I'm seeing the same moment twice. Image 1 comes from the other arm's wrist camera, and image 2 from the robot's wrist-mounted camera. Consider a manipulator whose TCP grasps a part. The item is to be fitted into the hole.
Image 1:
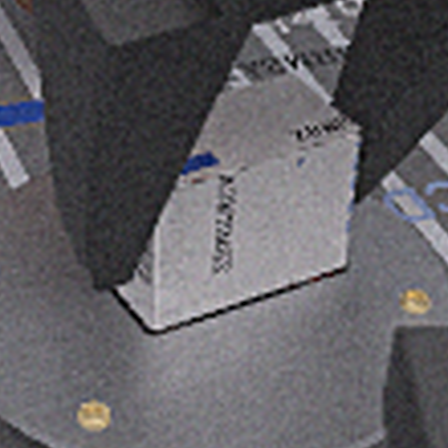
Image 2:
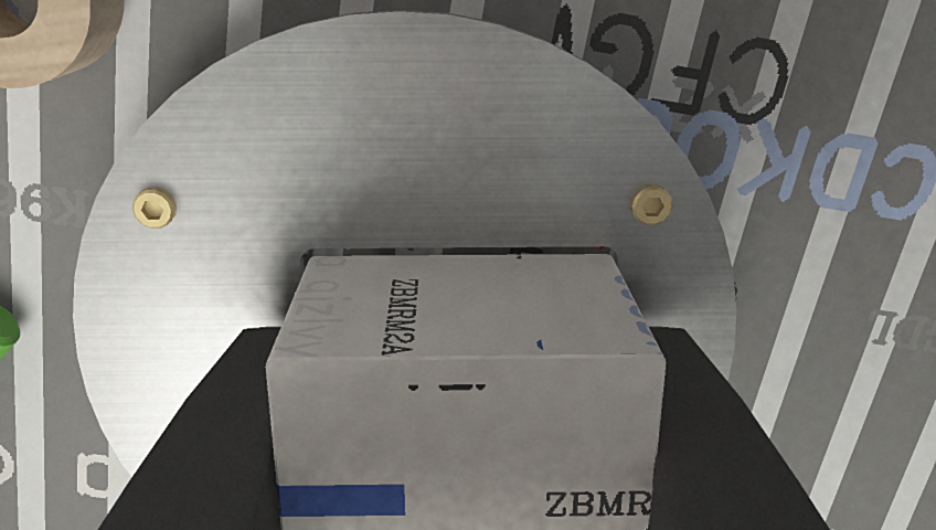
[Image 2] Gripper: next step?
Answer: It's lined up and straight, so guide it straight in.
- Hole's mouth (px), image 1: [219, 266]
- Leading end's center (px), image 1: [220, 265]
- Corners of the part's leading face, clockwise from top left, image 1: [93, 263], [280, 203], [347, 266], [153, 333]
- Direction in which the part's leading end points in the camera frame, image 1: [0.00, 0.81, 0.59]
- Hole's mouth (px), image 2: [459, 329]
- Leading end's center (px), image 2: [461, 329]
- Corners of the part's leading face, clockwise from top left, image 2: [308, 255], [613, 253], [603, 397], [318, 401]
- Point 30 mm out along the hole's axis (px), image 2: [464, 440]
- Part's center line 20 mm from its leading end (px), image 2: [464, 397]
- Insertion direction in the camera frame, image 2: [-0.02, -0.37, 0.93]
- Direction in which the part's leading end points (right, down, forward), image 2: [-0.02, -0.37, 0.93]
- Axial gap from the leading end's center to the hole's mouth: 0.2 mm
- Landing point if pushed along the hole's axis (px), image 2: [461, 328]
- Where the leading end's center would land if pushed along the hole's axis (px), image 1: [220, 265]
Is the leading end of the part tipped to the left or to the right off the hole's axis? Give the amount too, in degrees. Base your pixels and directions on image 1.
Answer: 0 degrees
